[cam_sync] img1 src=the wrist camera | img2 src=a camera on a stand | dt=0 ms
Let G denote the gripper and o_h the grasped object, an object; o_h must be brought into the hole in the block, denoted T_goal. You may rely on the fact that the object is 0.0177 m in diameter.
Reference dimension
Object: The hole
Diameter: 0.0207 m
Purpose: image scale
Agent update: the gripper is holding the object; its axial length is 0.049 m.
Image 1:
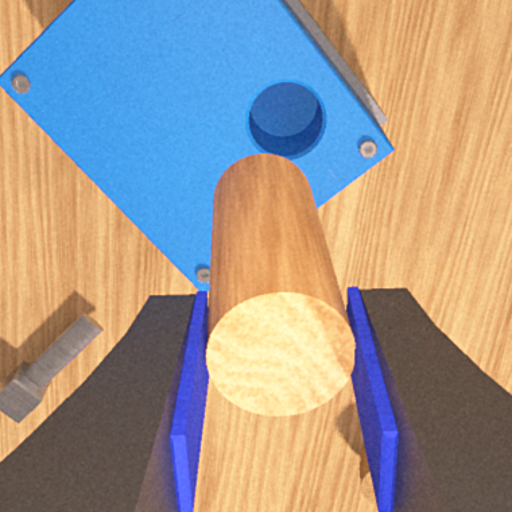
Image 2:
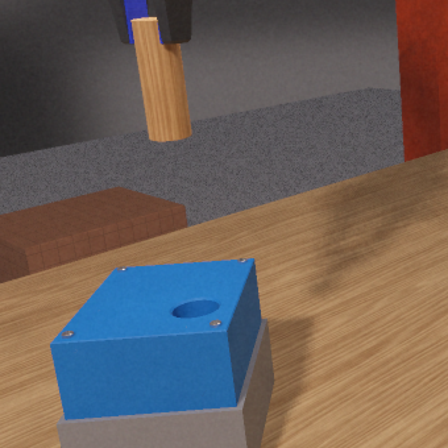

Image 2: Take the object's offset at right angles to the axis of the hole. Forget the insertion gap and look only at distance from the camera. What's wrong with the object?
Too far from the camera.
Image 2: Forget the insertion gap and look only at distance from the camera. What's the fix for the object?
Move it toward the camera.
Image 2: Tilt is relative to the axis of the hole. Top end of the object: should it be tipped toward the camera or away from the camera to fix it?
away
